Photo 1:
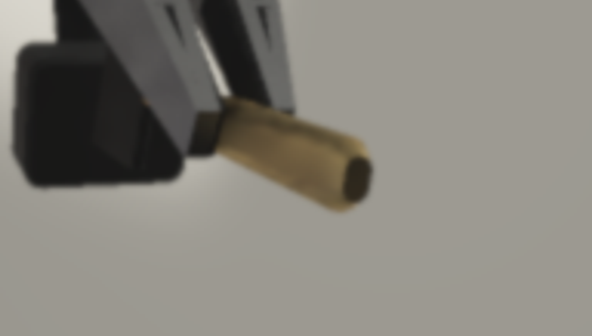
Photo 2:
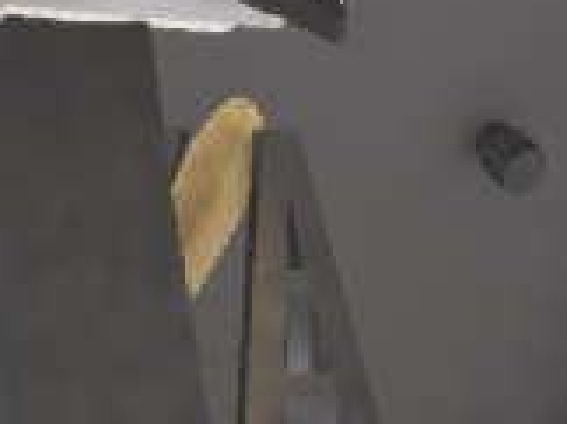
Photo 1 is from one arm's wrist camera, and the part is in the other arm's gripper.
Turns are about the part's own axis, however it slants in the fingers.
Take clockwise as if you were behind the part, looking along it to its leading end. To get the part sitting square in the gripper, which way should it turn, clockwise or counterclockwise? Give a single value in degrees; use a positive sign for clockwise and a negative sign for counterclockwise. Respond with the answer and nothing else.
8

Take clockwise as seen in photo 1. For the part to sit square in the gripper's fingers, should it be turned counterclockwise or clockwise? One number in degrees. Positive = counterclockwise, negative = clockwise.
8

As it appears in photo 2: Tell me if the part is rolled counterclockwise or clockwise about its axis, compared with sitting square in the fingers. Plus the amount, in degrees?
Counterclockwise, 8°

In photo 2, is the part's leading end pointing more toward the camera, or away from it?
Away

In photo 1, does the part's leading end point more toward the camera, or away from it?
Toward
